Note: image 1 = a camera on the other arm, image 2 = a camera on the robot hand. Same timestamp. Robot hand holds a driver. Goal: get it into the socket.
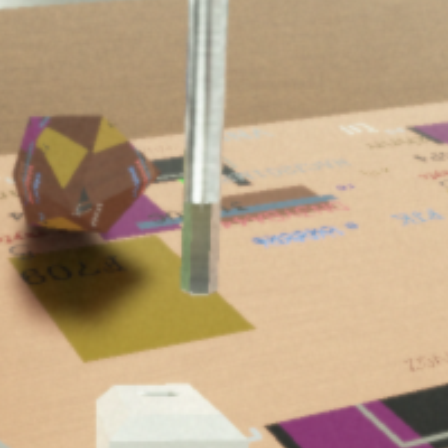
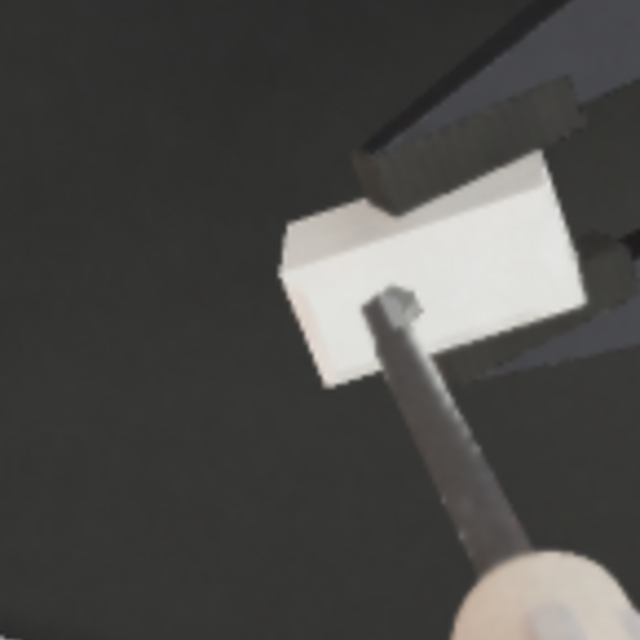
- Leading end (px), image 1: (198, 291)
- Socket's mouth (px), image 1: (159, 393)
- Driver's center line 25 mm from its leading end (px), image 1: (206, 57)
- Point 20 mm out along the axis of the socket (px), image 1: (158, 211)
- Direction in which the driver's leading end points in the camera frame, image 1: [0.00, 0.98, 0.22]
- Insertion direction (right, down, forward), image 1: [0.01, 1.00, 0.03]
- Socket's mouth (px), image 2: (397, 308)
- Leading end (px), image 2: (380, 313)
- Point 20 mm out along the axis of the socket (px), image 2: (395, 395)
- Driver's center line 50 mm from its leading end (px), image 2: (497, 546)
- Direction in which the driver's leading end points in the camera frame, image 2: [-0.18, -0.34, 0.92]
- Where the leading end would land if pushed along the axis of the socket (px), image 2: (381, 268)
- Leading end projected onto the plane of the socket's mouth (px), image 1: (199, 393)
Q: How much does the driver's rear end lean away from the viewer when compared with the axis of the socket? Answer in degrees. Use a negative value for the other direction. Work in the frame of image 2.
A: -4
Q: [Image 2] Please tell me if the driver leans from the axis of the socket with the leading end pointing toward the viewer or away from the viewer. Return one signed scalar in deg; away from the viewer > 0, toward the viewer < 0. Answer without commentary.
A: 4
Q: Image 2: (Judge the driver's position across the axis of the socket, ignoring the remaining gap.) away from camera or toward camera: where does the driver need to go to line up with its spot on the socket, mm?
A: away from camera, 4 mm
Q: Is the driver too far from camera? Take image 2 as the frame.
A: No
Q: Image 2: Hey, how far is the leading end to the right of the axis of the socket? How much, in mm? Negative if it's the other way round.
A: -2
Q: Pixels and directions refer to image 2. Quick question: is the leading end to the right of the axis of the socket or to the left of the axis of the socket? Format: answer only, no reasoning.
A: Left
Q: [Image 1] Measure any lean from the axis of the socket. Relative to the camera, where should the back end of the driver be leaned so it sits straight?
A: Away from the camera
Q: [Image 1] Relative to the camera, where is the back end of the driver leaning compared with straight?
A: Toward the camera
